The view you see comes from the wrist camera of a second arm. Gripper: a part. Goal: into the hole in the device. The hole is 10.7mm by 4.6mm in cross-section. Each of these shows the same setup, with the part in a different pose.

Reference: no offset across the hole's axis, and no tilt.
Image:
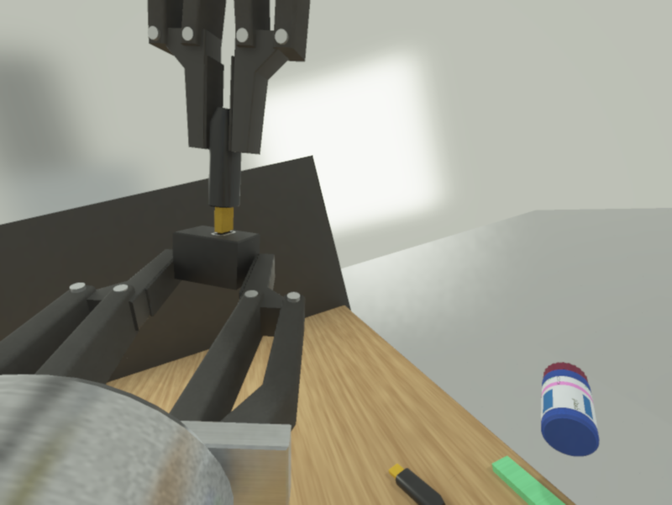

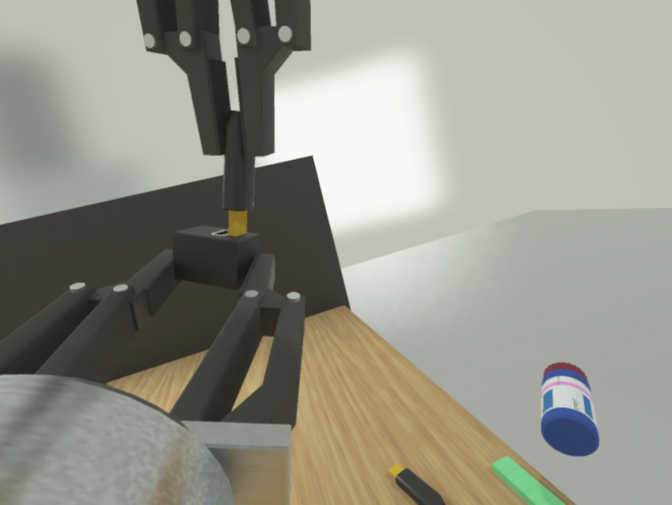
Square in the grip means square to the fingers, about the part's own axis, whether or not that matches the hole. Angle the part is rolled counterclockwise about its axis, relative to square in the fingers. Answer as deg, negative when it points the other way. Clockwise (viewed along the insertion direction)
+0.4

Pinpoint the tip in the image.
(237, 234)

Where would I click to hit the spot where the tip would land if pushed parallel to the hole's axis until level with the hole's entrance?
(237, 234)

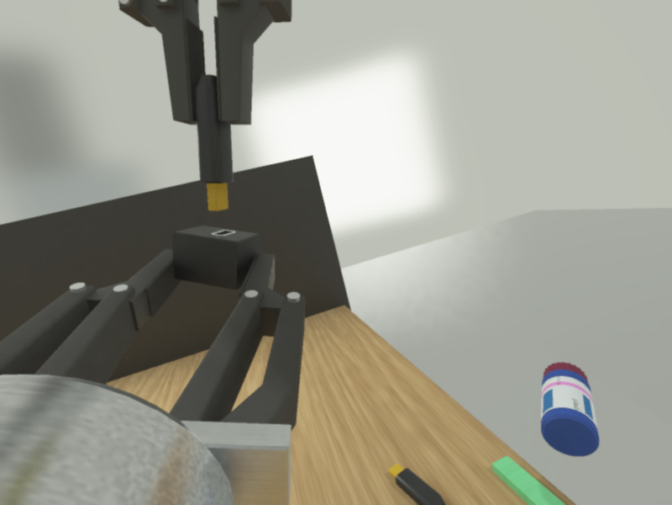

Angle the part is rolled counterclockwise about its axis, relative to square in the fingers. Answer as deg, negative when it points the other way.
-4.1

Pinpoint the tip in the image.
(218, 209)

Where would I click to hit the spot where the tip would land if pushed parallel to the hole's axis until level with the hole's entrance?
(218, 235)

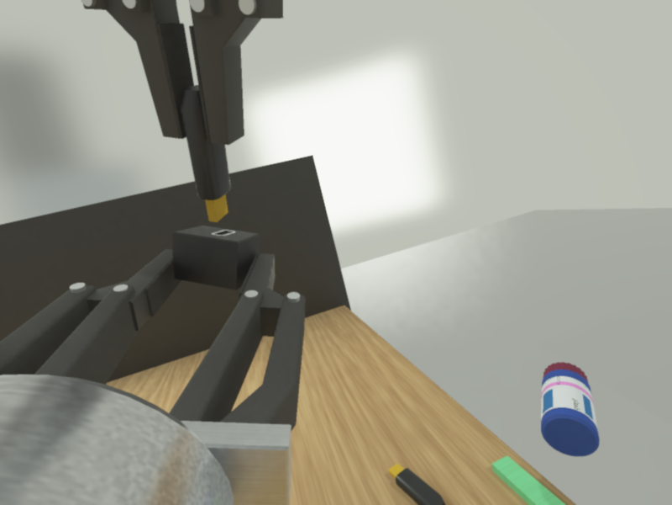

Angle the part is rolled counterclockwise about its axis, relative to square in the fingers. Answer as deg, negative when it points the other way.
0.0

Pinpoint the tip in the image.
(218, 216)

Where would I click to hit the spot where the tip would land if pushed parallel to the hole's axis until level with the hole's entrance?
(218, 234)

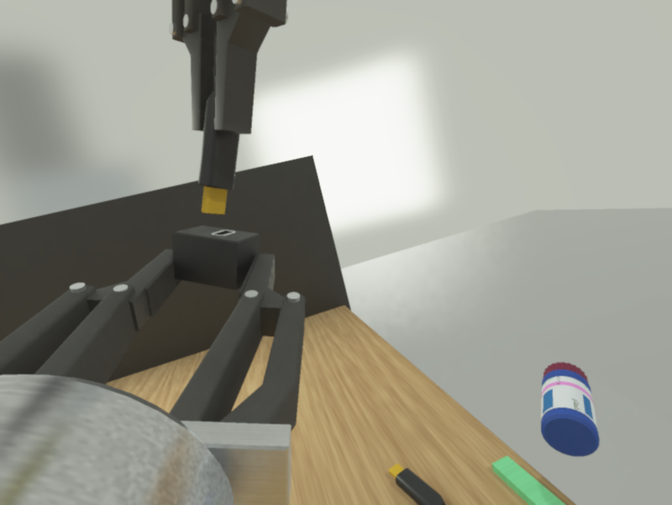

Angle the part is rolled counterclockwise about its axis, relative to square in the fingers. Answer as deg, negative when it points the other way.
+13.1

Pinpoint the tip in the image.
(213, 213)

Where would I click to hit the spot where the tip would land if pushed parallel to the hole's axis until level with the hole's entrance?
(212, 232)

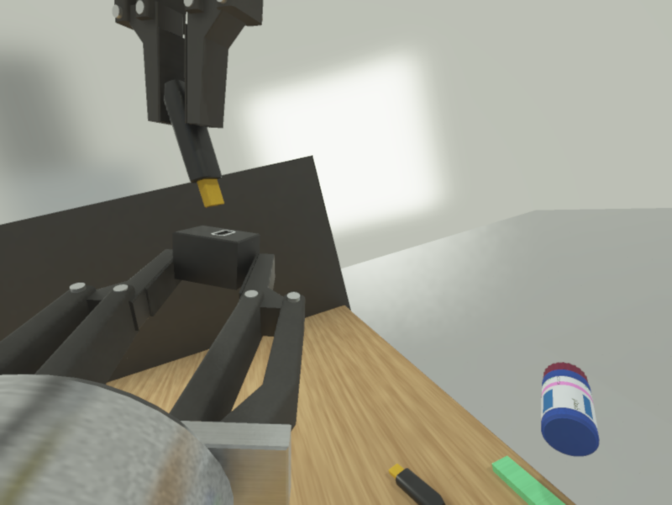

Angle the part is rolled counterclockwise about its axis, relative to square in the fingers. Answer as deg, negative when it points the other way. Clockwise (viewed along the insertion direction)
+14.5

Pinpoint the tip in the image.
(214, 205)

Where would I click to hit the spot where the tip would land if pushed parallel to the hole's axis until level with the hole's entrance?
(214, 233)

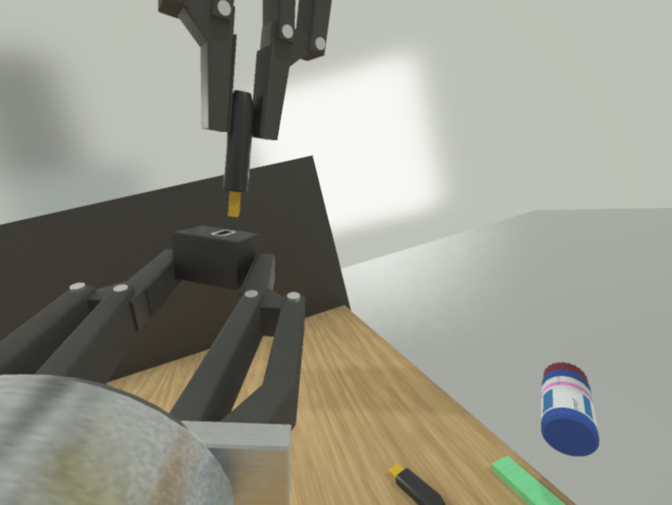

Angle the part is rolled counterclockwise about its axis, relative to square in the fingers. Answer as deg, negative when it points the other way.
-22.5

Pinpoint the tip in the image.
(233, 215)

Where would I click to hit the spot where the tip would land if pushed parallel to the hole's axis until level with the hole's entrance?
(233, 233)

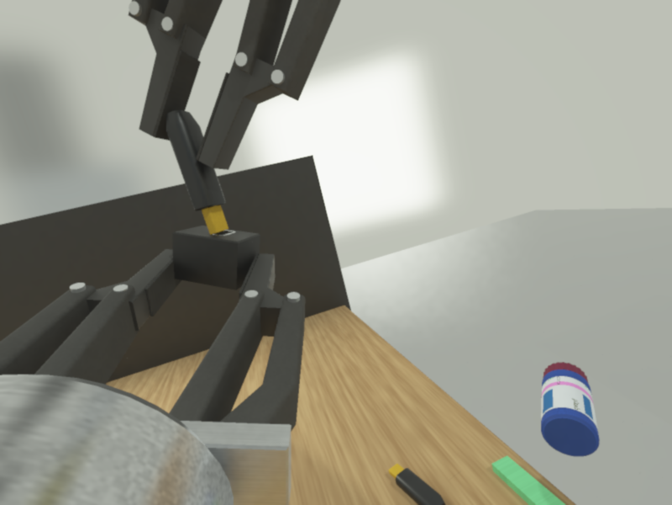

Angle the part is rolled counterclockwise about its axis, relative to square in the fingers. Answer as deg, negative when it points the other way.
+1.8

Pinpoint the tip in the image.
(219, 231)

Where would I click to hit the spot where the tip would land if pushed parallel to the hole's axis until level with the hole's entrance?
(219, 234)
